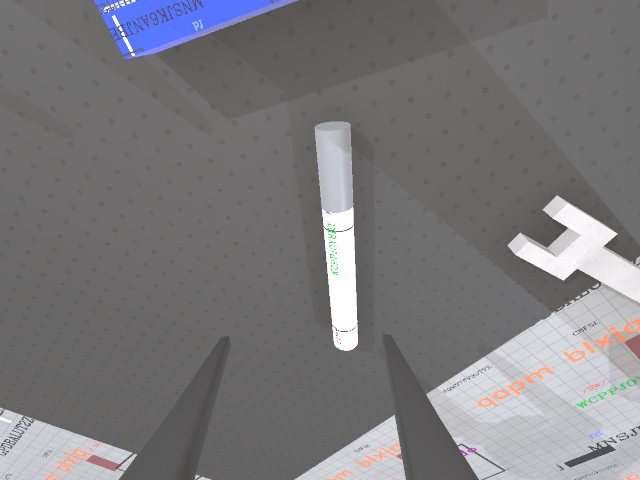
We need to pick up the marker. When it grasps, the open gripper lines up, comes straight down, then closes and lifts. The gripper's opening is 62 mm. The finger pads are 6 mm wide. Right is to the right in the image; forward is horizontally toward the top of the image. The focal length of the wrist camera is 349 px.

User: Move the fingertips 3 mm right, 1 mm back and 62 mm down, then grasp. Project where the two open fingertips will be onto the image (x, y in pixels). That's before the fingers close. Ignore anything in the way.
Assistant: (260, 255) and (371, 253)

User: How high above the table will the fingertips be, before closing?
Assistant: 7 mm

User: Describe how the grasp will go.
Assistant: It's held firmly, and lifts cleanly.
